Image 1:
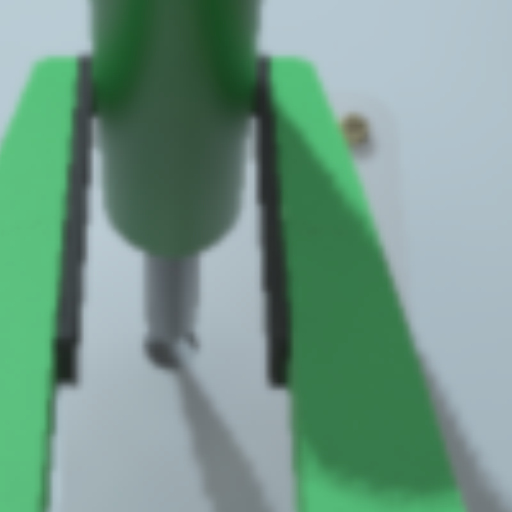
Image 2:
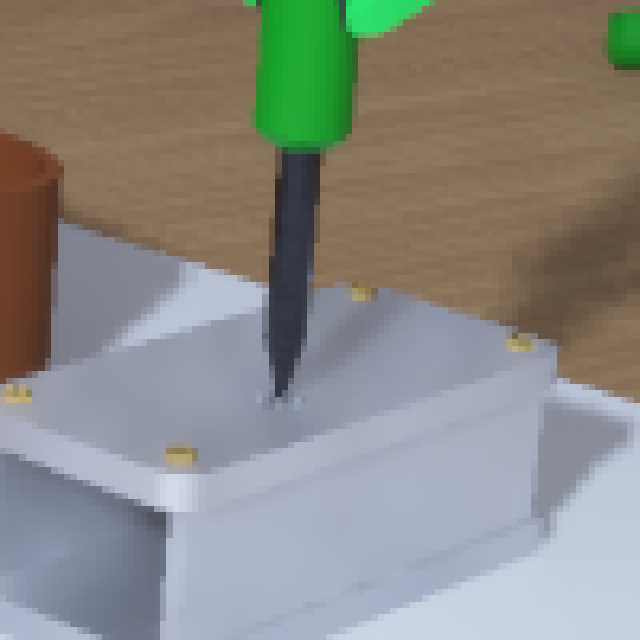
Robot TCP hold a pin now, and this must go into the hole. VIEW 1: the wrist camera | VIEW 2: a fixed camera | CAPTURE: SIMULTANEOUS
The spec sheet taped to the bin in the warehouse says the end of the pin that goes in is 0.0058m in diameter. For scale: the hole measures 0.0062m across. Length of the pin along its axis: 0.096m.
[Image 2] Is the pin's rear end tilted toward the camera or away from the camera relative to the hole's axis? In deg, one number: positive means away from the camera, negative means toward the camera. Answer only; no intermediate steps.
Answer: 0
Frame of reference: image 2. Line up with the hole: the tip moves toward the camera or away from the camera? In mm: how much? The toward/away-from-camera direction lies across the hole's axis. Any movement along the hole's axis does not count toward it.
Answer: away, 0.1 mm
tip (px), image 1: (170, 344)
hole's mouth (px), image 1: (171, 345)
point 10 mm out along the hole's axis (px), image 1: (171, 311)
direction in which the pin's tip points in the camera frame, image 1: [-0.02, 0.50, 0.87]
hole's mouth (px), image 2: (280, 399)
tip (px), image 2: (280, 399)
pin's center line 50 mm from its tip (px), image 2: (310, 37)
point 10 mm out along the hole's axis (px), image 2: (286, 328)
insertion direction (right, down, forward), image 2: [-0.09, 0.97, 0.23]
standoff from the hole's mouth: 0.2 mm
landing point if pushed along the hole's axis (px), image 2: (280, 400)
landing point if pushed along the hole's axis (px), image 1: (170, 344)
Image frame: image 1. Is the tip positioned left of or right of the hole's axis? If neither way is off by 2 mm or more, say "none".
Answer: none
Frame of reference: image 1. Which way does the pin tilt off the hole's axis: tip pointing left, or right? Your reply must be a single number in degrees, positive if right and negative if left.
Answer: 0
